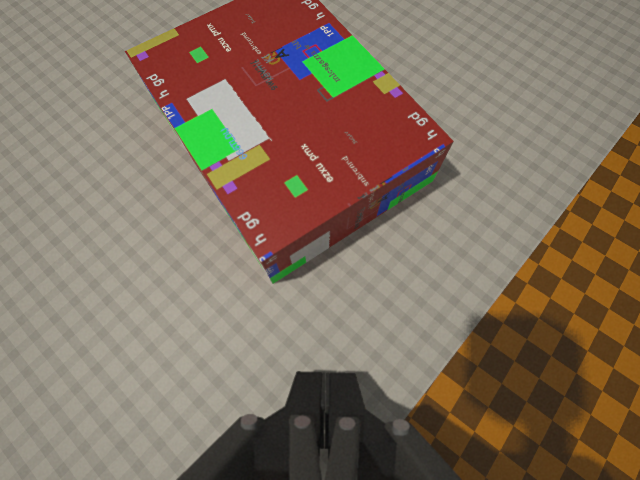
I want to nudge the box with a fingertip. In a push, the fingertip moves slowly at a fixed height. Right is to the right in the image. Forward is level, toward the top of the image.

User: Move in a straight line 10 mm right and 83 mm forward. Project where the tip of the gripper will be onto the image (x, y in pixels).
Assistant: (346, 189)

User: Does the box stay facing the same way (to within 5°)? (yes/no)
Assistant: no

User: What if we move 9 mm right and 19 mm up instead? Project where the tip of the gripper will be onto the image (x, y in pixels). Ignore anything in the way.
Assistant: (353, 393)
